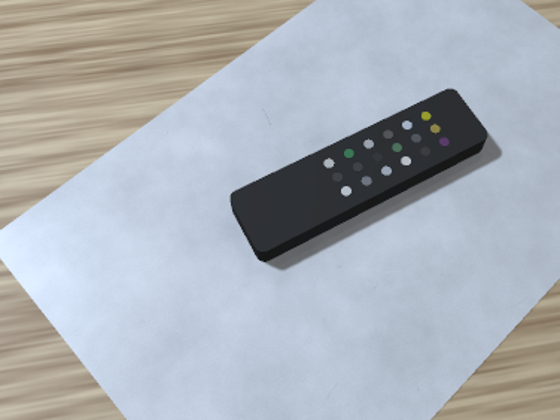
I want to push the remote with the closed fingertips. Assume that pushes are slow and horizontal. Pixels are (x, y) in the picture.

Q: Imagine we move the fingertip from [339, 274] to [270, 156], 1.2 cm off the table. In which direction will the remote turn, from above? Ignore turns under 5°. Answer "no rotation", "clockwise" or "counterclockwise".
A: clockwise
